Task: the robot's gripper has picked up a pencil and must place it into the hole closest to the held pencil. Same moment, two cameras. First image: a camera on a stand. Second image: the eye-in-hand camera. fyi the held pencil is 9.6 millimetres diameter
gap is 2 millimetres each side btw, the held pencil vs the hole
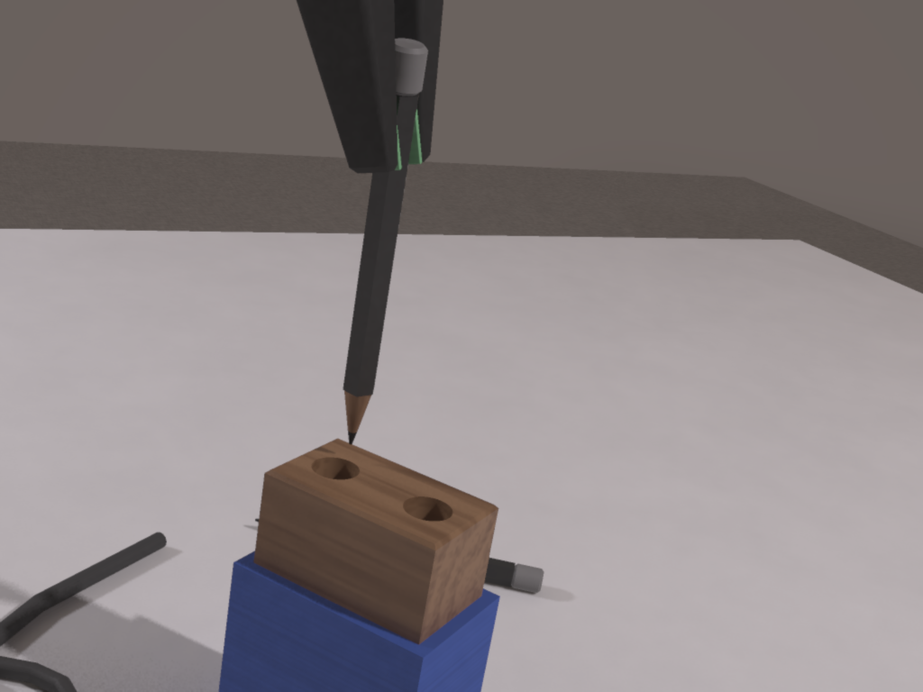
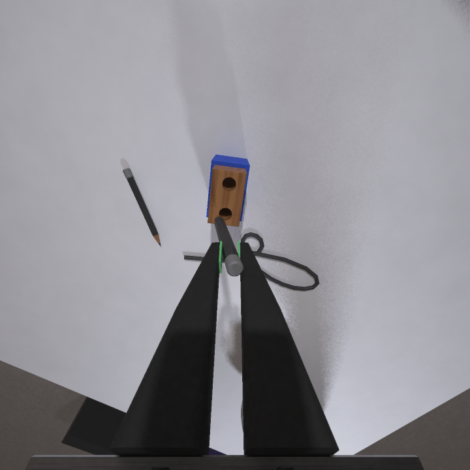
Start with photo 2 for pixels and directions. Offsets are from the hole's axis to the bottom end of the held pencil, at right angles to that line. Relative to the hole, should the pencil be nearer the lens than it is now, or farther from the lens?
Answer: Nearer
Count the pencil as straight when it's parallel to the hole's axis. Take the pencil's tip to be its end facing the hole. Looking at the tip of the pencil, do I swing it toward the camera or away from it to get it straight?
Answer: Toward
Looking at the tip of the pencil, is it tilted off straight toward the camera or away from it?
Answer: Away
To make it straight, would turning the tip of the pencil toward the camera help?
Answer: Yes
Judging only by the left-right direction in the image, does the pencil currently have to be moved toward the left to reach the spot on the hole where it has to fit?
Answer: No
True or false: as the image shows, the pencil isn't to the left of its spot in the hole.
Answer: False
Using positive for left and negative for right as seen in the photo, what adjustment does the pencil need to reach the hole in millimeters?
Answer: -8 mm
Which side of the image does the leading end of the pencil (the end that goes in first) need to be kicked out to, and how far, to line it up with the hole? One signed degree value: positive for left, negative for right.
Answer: -8.1°
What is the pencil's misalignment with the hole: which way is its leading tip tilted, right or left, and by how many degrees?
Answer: Left, 8.1 degrees
